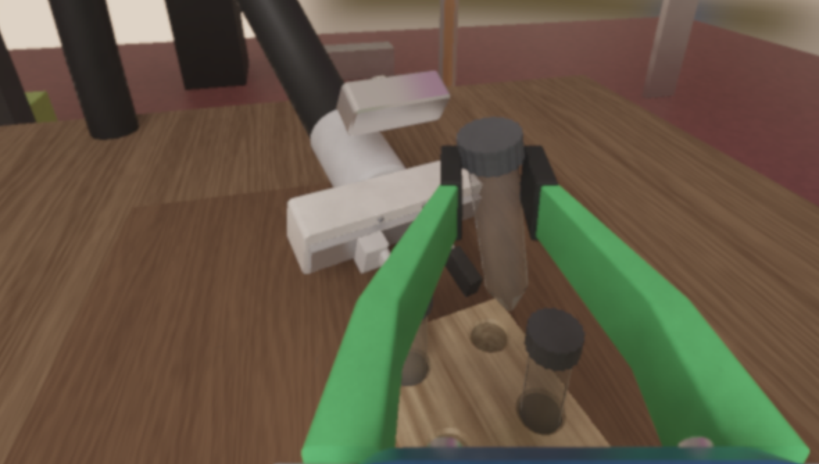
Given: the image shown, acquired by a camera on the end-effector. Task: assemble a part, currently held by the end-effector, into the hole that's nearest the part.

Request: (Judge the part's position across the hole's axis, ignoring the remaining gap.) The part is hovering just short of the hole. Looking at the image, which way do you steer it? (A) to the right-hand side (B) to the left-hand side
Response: B
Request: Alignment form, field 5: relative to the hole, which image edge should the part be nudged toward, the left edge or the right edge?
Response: Left edge
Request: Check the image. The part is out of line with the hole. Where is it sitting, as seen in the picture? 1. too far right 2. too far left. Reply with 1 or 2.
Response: 1
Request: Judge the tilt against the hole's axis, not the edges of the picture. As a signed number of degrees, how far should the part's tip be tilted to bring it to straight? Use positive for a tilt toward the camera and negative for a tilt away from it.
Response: +7.8°
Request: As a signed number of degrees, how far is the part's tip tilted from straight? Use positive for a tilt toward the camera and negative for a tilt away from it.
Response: -7.8°
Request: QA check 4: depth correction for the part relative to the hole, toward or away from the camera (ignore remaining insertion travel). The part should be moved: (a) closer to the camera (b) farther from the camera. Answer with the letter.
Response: b
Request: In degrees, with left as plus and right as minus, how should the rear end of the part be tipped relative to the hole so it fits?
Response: -8.8°
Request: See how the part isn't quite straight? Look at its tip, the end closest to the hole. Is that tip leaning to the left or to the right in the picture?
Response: Right
